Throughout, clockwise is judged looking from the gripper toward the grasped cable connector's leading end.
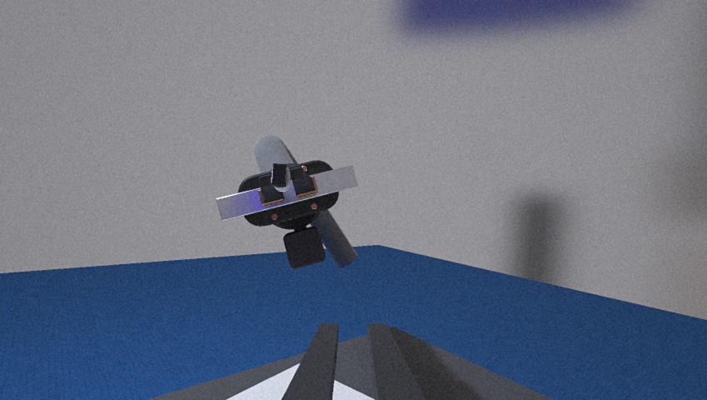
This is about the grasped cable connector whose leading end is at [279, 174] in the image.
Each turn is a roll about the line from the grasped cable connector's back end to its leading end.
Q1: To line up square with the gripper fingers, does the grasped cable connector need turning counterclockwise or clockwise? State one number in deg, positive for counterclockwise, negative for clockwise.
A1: -18
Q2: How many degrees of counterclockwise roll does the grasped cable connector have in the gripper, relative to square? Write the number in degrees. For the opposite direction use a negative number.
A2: +18
